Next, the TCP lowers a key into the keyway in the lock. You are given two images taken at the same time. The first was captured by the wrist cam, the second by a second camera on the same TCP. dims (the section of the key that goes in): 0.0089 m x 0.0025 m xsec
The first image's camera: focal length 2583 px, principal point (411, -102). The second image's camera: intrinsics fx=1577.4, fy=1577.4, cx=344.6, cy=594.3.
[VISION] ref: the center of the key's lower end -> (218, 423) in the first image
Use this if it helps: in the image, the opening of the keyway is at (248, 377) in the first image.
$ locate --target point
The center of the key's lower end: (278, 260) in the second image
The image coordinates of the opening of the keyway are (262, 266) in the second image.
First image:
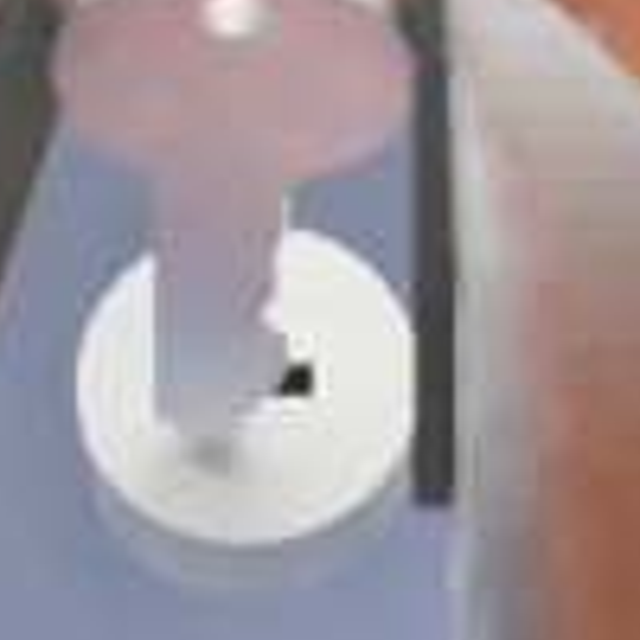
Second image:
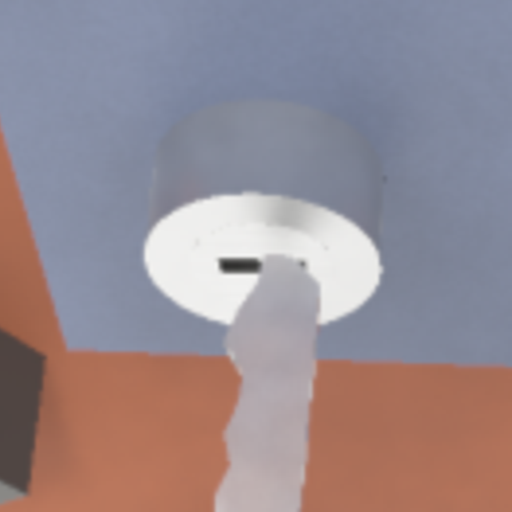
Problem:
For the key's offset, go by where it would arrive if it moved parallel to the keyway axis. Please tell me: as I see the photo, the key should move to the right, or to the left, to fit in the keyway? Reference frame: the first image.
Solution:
To the right
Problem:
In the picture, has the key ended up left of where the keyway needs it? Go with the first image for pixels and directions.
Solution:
Yes
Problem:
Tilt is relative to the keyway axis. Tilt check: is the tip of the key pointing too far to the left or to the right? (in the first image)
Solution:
left
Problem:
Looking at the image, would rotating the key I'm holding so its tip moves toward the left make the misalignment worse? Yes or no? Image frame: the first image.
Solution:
Yes
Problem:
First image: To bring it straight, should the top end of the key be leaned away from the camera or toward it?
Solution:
Lean it 6 degrees toward the camera.
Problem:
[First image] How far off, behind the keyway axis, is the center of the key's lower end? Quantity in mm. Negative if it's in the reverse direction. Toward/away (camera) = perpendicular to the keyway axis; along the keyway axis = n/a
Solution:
-4.2
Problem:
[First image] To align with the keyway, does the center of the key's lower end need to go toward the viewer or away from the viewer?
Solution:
away
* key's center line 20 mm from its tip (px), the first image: (225, 265)
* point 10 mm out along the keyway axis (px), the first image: (246, 316)
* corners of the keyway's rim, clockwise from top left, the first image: (184, 358), (314, 361), (313, 396), (182, 393)
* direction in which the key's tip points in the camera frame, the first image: [-0.08, 0.65, 0.76]
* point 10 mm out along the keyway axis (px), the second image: (257, 351)
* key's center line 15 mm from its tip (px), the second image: (264, 400)
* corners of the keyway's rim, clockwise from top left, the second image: (217, 256), (307, 260), (307, 275), (219, 272)
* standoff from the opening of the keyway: 2.2 mm
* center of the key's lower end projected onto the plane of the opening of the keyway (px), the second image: (279, 241)
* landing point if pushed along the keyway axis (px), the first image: (219, 435)
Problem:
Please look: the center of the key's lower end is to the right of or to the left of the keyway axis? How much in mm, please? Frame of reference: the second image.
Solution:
right, 1.5 mm
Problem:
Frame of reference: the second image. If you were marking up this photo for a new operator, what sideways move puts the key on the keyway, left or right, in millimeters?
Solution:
Left, 1.5 mm
